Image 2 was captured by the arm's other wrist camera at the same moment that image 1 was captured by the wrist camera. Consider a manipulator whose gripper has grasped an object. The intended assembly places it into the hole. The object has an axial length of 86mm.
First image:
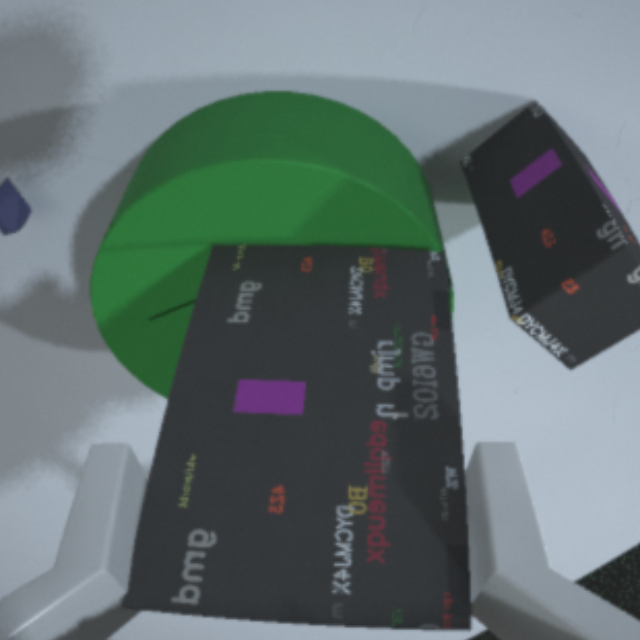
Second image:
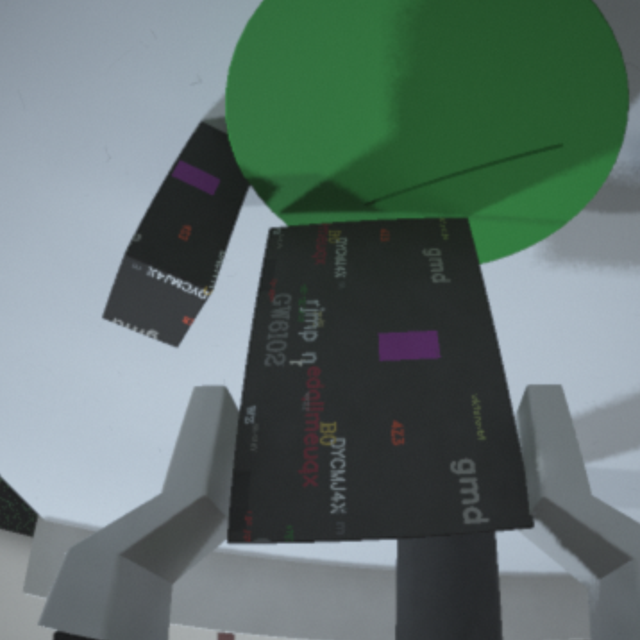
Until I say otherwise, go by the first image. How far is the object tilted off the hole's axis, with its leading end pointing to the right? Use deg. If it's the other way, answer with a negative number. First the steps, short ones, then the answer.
Leading end at x=327, y=246
50 mm back along its center line: x=310, y=423
If it were straight, that would be at x=327, y=421
The difference has a component of 16.1 px to the left
At about 5.66 px/mm, that's 16.1 / 5.66 = 2.8 mm
Its tail end leans asin(2.8 / 50) = 3° that way, so its leading end points to the right
=> 3
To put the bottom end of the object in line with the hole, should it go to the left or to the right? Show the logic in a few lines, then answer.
Leading end at x=327, y=246, hole at x=232, y=286
Gap along the axis ≈ 2.7 mm
Pushed straight in, it lands at x=327, y=240
Its miss has a component of 90.2 px to the right
Scale that way ≈ 4.12 px/mm
Offset = 90.2 / 4.12 = 21.9 mm
=> Left
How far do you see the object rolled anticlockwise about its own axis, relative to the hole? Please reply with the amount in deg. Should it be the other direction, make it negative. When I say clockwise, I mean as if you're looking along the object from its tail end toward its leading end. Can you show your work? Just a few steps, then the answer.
Across its leading end, its midline runs from x=218, y=245 to x=438, y=253
Matched to the hole, that would run from x=232, y=277 to x=435, y=217
So it's rolled about 23° clockwise
=> -23
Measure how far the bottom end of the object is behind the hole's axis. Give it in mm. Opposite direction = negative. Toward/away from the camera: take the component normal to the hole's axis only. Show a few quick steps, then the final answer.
The first image: leading end at x=327, y=246, hole at x=232, y=286
The second image: leading end at x=368, y=220, hole at x=461, y=172
Let g be the gap along the axis, d the offset away from the first image's camera, and s the offset to the right in the first image
s ≈ 21.9 mm
In the first image it looks -12.8 mm out along the axis: 0.67 g + 0.74 d - 0.08 s = -12.8
In the second image it looks 8.7 mm out along the axis: 0.54 g - 0.79 d - 0.29 s = 8.7
Solving: g = 2.6 mm, d = -17.3 mm
=> -17.3
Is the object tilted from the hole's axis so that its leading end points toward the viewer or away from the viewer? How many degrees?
Toward, 1°
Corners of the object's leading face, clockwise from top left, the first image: x=218, y=244, x=438, y=251, x=438, y=254, x=219, y=247
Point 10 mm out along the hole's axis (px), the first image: x=228, y=313
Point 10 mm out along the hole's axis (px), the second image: x=464, y=194
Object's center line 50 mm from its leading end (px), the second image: x=372, y=368
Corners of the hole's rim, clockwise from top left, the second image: x=367, y=202, x=558, y=144, x=559, y=147, x=369, y=205
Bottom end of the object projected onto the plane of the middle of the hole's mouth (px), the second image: x=368, y=214
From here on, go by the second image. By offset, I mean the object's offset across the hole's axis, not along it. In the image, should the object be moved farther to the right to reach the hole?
Yes
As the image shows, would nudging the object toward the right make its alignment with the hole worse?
No
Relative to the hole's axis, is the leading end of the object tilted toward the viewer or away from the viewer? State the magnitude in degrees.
Away, 1°
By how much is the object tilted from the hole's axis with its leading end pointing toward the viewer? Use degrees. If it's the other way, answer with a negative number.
-1
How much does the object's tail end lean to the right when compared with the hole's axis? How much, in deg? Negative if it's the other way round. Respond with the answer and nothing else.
3
